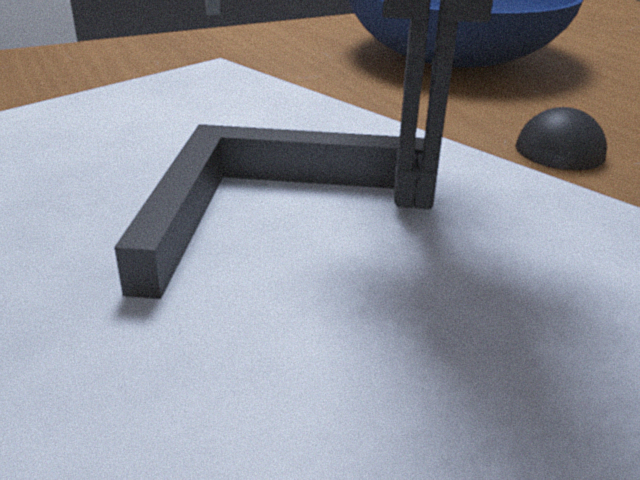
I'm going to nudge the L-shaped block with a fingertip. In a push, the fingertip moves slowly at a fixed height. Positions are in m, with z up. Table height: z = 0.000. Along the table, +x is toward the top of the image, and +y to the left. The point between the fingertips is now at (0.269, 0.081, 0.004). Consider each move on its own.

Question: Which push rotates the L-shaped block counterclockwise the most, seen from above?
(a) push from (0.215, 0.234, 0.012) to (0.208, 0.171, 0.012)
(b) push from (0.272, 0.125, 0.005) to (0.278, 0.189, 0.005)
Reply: (a)
